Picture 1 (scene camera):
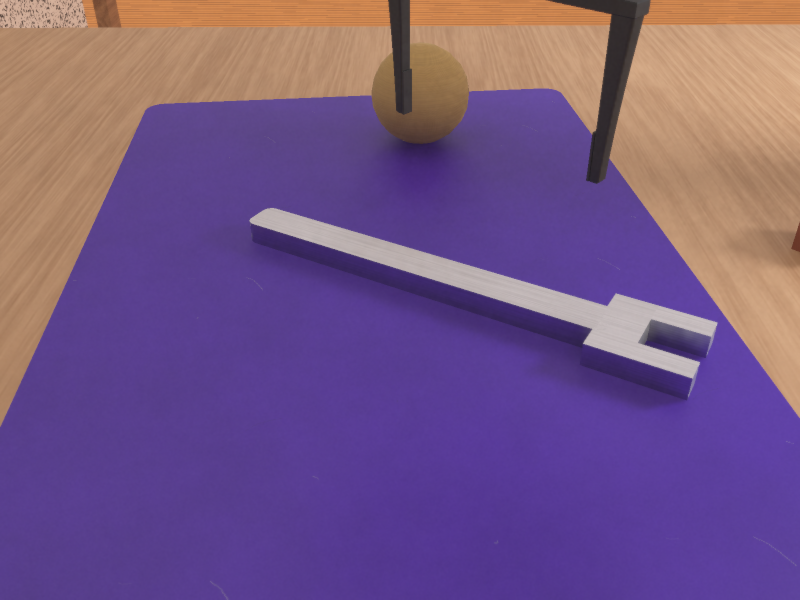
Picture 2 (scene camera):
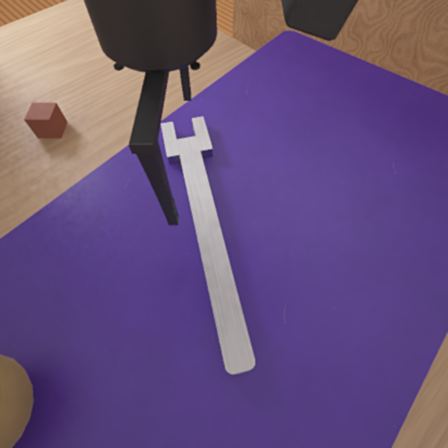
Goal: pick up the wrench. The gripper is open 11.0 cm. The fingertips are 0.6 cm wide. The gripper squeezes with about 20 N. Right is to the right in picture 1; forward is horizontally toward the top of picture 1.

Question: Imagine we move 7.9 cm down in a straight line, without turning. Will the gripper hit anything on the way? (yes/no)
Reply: yes
